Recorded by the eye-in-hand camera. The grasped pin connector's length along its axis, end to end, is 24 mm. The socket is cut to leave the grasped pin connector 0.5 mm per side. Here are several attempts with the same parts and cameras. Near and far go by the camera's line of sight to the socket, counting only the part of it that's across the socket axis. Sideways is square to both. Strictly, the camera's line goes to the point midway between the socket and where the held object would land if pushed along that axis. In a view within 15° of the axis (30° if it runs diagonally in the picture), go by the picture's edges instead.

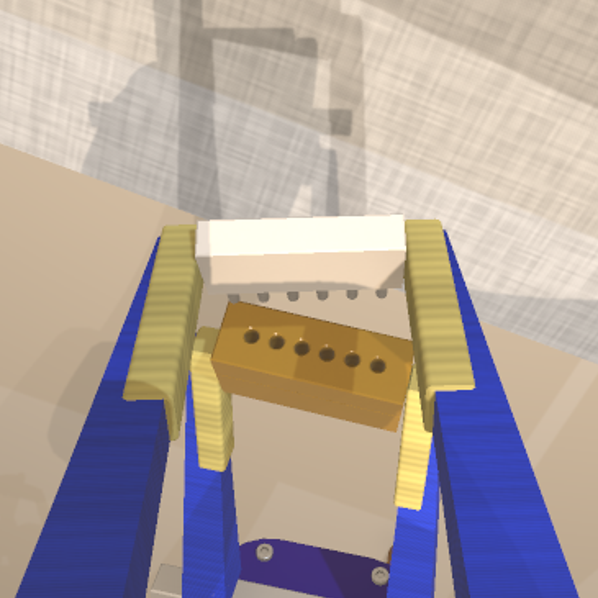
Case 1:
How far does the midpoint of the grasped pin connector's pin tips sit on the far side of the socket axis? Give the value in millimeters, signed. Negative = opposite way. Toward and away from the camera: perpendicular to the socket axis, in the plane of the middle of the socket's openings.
2.2
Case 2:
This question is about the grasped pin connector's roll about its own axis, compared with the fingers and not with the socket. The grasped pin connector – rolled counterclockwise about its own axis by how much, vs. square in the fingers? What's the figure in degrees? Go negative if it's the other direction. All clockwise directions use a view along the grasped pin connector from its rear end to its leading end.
0
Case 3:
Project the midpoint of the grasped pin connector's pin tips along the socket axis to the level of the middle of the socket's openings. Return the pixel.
(311, 339)
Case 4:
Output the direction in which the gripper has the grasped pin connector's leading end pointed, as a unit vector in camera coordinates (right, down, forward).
[-0.01, 0.48, 0.88]

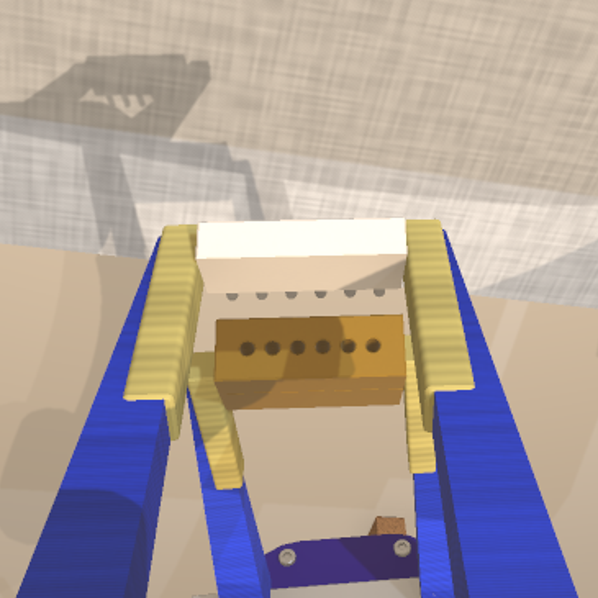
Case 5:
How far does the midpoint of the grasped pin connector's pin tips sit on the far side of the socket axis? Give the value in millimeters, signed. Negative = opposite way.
0.0
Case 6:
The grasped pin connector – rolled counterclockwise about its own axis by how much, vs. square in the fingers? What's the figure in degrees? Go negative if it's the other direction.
0
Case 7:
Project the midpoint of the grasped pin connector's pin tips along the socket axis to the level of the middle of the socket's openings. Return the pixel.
(310, 346)
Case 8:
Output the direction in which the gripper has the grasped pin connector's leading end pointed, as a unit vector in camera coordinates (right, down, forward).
[-0.03, 0.45, 0.89]

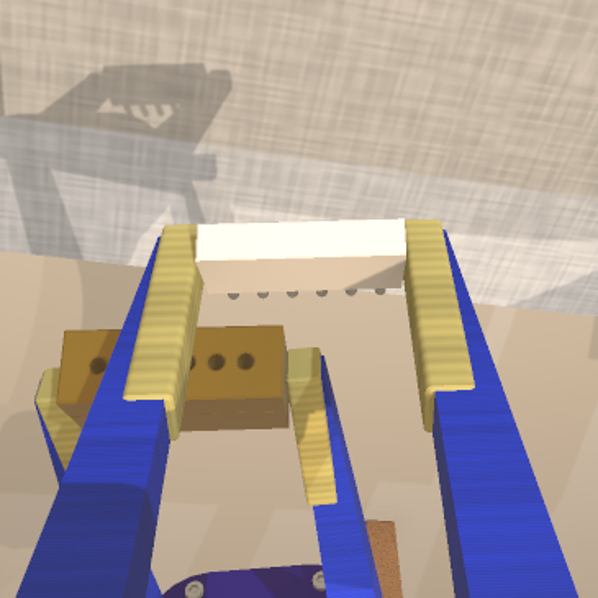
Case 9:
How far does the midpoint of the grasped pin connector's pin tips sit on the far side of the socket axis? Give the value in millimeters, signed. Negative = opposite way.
3.1
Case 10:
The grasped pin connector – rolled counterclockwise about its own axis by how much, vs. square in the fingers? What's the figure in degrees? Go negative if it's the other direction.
0
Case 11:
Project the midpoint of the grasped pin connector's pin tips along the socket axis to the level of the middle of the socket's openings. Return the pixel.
(308, 304)
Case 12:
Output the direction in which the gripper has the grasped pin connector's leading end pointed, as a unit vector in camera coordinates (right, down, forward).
[-0.02, 0.43, 0.90]

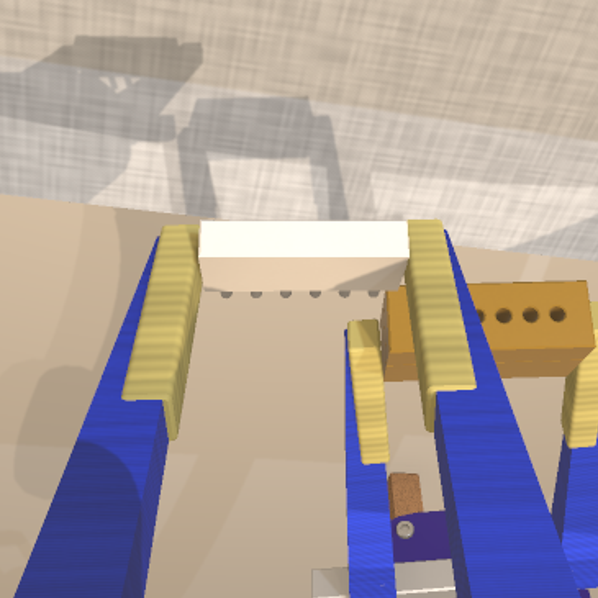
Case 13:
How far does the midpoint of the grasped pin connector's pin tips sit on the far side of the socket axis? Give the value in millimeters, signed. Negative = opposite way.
-7.5
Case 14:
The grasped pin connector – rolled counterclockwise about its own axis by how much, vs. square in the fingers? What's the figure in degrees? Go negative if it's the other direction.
0
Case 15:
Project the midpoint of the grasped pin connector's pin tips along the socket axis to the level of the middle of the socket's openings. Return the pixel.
(302, 313)
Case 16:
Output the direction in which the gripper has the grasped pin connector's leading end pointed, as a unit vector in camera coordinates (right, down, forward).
[-0.09, 0.44, 0.90]

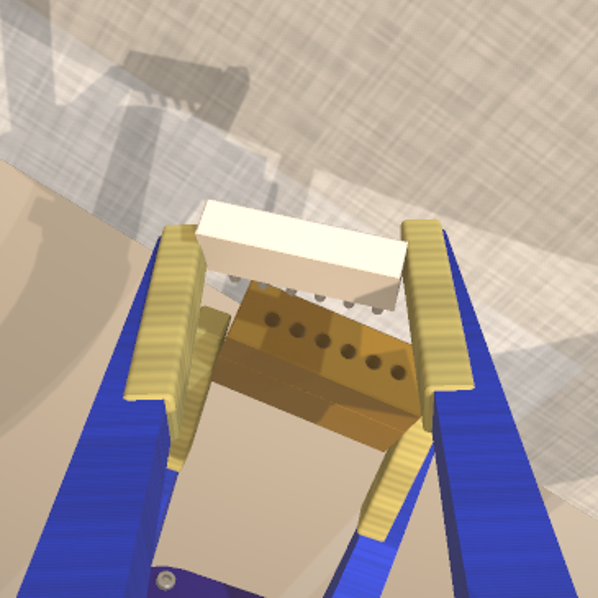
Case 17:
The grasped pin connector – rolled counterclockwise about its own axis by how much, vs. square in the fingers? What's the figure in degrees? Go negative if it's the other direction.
-15
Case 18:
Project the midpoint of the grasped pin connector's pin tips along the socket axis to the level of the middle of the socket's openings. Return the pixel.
(290, 323)
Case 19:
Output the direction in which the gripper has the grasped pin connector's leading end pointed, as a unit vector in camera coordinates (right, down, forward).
[-0.03, 0.45, 0.89]

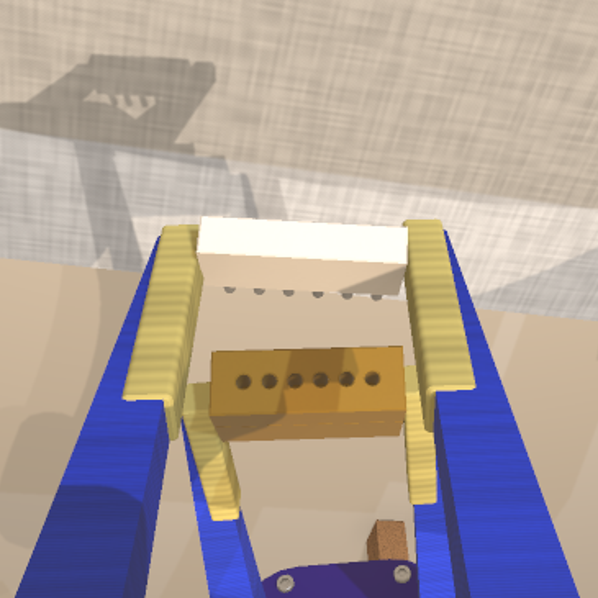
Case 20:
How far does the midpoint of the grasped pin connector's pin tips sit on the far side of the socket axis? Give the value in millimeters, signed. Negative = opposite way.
7.5
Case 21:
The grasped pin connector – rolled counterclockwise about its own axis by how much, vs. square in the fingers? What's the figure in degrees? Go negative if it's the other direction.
-4
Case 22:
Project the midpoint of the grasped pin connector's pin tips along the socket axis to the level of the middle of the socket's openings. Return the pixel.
(307, 342)
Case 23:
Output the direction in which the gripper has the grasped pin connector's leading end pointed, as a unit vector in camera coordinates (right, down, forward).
[-0.06, 0.42, 0.90]

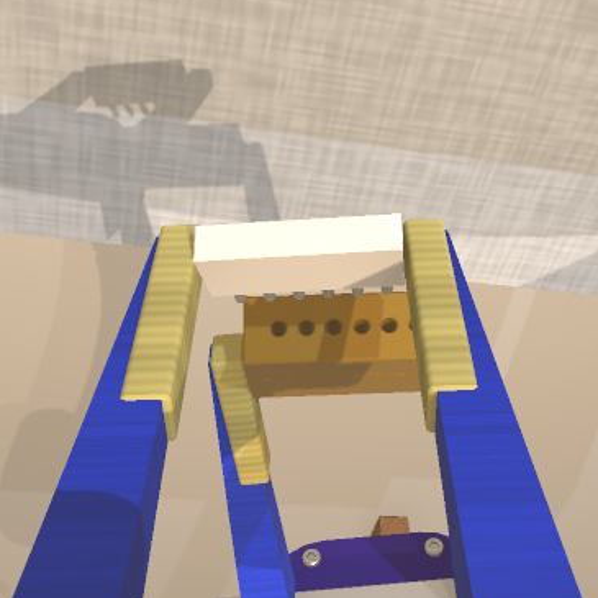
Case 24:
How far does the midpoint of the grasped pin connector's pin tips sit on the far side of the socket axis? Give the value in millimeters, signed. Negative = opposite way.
1.9
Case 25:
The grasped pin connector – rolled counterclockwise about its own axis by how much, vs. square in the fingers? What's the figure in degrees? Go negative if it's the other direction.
0
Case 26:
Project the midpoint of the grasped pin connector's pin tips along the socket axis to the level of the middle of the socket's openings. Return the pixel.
(315, 316)
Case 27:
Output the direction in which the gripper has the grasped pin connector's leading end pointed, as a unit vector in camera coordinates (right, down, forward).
[0.06, 0.45, 0.89]
